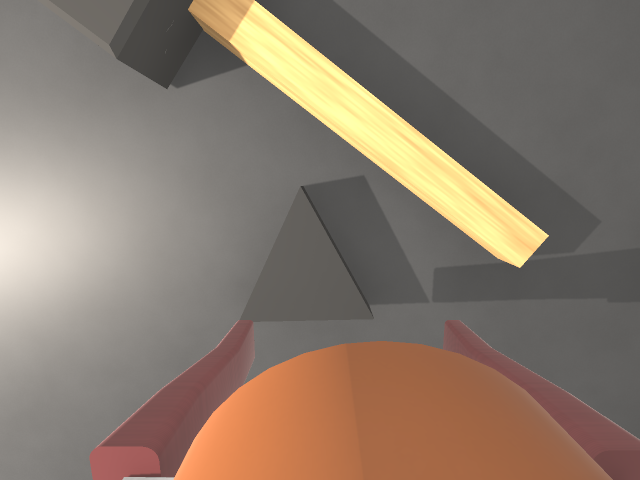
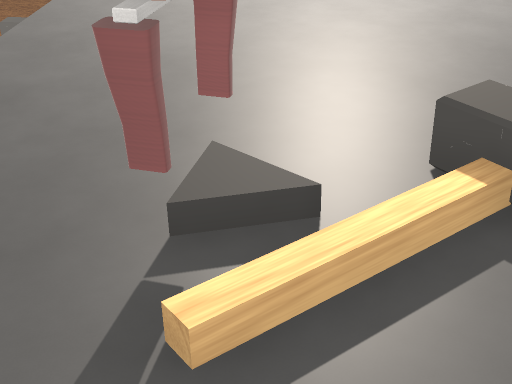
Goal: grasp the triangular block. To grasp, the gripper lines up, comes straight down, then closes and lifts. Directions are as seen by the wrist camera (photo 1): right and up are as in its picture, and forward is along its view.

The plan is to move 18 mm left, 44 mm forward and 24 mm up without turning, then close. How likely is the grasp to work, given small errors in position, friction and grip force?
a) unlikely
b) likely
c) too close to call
c

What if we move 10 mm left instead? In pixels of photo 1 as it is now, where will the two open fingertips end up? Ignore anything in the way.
(231, 340) and (420, 340)
